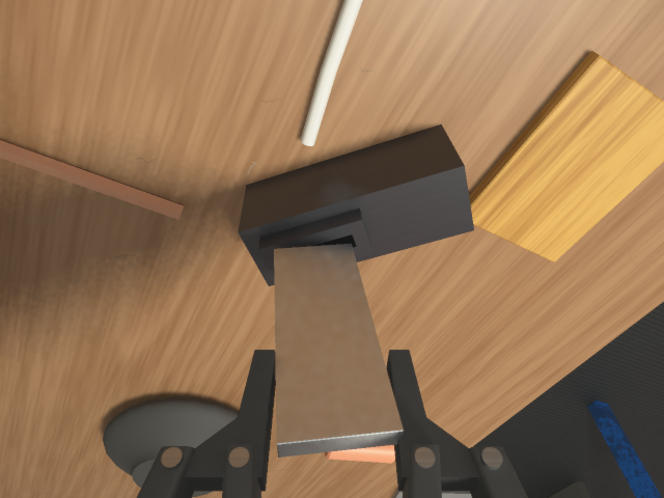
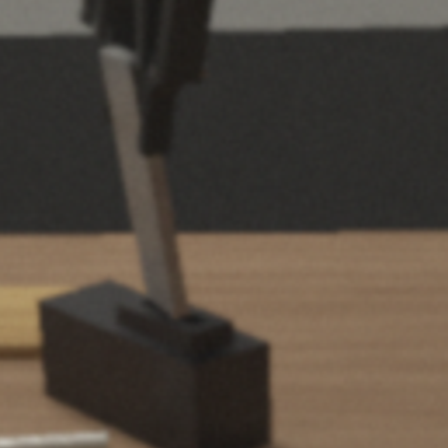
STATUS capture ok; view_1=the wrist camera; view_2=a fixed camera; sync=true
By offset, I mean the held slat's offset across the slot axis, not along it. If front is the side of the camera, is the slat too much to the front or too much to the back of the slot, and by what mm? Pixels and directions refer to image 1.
Too much to the front, 2.4 mm.

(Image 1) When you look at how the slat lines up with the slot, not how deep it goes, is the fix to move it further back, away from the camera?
Yes

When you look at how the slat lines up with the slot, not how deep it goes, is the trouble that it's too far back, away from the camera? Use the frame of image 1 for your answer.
No

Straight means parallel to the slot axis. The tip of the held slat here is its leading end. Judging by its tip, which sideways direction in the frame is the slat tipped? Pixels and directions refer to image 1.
Left

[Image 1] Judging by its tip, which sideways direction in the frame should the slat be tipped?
Right

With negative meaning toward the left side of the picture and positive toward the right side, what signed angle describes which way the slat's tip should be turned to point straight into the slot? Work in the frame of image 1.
+3°

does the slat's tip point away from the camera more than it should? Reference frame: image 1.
yes

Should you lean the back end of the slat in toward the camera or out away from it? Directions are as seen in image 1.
away

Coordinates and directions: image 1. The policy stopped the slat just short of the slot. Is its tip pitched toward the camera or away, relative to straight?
Its tip is pitched away from the camera.

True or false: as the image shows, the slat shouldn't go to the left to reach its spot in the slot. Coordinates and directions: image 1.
True

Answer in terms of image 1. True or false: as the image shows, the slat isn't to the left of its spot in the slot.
False

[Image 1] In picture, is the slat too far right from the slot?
No

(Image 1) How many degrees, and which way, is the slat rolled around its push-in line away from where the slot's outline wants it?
17° clockwise.

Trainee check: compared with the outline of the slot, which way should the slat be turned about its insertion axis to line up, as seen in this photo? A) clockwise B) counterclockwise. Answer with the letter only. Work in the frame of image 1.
B

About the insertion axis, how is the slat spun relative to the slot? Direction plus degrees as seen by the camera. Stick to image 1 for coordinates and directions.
CW 17°
